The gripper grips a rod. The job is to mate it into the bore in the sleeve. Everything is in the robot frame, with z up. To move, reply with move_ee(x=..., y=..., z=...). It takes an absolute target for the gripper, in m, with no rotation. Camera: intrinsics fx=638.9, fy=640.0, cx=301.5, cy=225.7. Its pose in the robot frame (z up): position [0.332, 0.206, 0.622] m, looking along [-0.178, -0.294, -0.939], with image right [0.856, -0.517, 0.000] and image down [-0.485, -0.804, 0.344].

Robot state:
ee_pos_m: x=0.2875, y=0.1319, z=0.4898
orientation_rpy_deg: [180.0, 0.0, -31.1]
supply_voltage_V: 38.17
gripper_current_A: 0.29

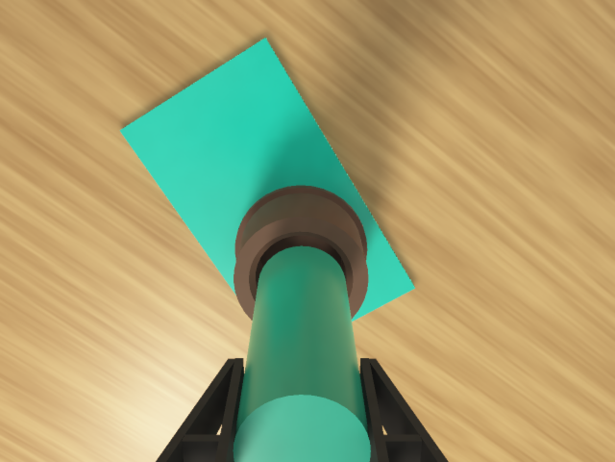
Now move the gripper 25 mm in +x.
move_ee(x=0.3125, y=0.1319, z=0.4898)
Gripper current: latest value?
0.29 A
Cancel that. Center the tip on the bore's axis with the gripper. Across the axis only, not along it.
move_ee(x=0.2875, y=0.1325, z=0.4898)
